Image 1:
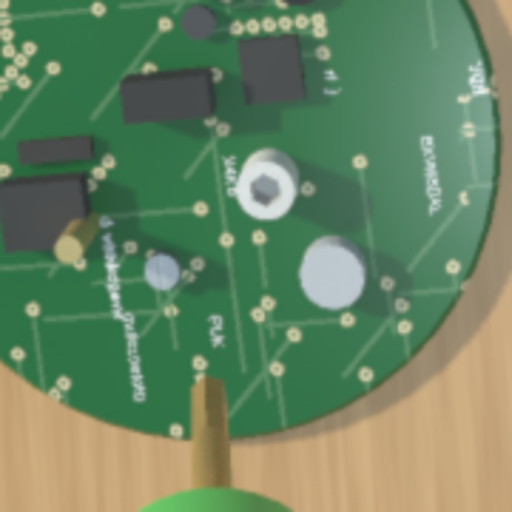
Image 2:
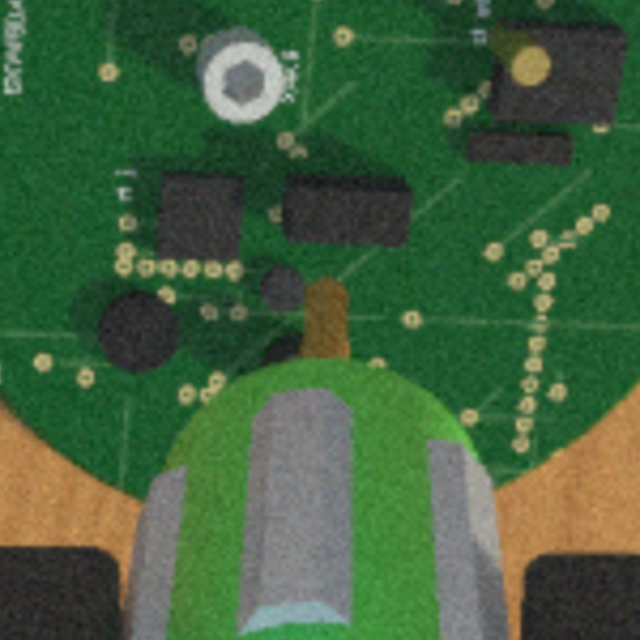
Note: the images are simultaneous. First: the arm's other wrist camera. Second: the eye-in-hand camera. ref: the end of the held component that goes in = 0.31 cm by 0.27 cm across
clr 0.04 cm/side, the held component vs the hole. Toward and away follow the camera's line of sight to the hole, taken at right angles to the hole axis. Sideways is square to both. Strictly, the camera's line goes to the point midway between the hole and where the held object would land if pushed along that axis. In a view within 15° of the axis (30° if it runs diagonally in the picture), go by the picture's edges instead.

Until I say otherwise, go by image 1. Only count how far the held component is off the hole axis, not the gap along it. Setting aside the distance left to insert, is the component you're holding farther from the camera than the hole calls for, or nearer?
Nearer

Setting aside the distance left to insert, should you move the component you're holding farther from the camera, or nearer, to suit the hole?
Farther

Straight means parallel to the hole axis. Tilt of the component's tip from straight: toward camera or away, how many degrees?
Away, 5°

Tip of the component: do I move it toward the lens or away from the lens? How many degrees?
Toward the lens, 5°

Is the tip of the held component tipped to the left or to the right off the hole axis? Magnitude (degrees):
9° left
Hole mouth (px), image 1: (265, 190)
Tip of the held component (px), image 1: (208, 392)
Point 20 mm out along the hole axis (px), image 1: (240, 253)
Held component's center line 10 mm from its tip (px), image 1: (210, 446)
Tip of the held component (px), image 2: (326, 296)
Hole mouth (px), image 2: (243, 82)
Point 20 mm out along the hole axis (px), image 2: (281, 155)
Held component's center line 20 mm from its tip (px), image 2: (324, 408)
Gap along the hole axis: 52.2 mm
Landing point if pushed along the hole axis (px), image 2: (219, 80)
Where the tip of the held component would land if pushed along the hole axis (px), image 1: (283, 190)

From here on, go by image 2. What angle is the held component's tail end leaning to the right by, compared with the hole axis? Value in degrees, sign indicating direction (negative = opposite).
-9

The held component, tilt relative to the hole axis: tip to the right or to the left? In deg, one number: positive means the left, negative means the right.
-9
